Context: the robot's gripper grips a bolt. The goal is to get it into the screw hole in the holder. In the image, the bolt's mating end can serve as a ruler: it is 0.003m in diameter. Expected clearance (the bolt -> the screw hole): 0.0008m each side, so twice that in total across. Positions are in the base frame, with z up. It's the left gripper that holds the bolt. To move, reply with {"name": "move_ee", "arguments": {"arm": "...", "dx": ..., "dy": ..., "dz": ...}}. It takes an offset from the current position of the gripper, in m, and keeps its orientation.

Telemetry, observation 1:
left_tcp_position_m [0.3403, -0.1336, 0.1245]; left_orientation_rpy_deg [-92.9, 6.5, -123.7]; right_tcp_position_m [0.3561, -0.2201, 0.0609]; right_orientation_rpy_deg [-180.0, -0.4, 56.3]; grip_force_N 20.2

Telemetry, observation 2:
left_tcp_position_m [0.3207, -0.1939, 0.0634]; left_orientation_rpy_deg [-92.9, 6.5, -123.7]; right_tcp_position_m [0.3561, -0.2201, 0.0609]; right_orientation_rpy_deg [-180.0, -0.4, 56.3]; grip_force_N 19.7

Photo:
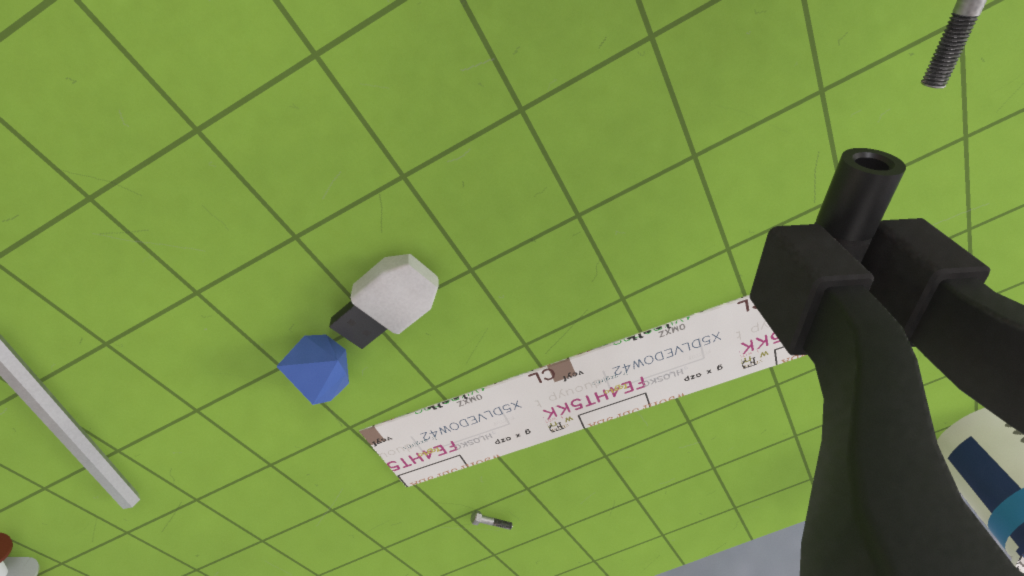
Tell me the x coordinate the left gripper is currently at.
0.3207
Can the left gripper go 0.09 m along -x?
{"name": "move_ee", "arguments": {"arm": "left", "dx": -0.0900, "dy": 0.0000, "dz": 0.0000}}
